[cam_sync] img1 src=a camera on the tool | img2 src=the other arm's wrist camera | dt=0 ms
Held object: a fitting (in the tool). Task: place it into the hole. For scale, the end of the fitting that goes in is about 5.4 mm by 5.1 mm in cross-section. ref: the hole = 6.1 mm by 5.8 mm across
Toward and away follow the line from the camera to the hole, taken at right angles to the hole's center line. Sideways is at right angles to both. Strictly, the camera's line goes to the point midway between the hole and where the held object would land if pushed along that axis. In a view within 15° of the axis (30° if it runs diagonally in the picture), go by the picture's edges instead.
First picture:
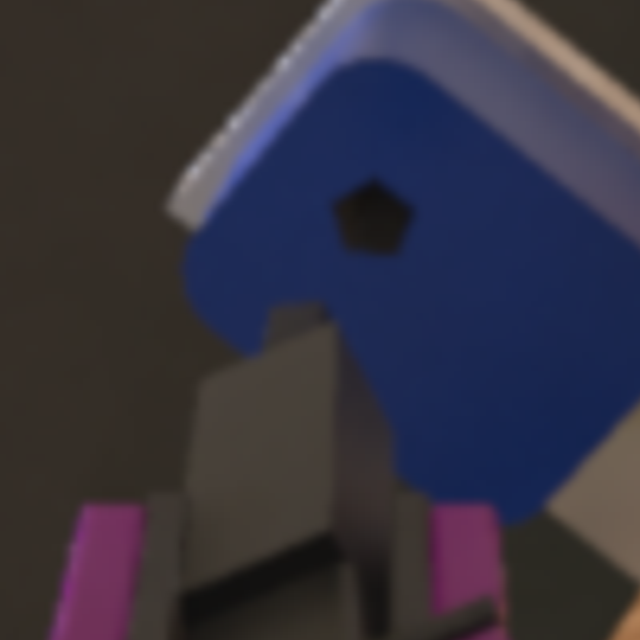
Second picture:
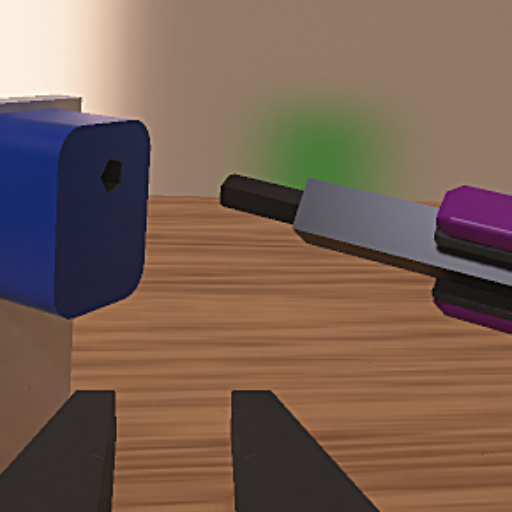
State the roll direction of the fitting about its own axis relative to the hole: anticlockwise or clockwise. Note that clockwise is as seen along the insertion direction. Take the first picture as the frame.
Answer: clockwise

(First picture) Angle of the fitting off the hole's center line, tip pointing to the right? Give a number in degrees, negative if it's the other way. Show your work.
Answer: Tip at [301, 332]
30 mm back along its center line: [290, 514]
If it were straight, that would be at [215, 527]
The difference has a component of 63.3 px to the right
At about 18.46 px/mm, that's 63.3 / 18.46 = 3.4 mm
Its rear end leans asin(3.4 / 30) = 7° that way, so its tip points to the left
So: -7

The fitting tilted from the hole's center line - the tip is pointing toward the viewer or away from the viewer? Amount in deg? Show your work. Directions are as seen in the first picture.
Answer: If it were straight, the fitting would be seen about 23° from end-on
It's seen about 19° from end-on
Its rear end leans 23 - 19 = 4° toward the viewer, so its tip points away from the viewer
So: 4° away
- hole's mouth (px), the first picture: [372, 219]
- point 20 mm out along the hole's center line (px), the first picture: [330, 319]
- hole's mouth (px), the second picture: [112, 175]
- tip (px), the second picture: [225, 190]
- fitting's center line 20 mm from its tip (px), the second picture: [351, 222]
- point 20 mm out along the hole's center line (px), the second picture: [214, 194]
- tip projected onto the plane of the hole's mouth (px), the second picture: [109, 169]
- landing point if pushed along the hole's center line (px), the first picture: [351, 220]

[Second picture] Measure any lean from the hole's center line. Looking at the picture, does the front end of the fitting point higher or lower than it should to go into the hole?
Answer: higher

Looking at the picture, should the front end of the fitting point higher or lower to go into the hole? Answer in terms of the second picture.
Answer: lower

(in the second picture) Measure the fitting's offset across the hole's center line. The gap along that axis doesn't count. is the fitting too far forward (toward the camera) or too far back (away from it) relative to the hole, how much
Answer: too far forward, 1.2 mm

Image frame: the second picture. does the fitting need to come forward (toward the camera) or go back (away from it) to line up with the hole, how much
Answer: back, 1.2 mm
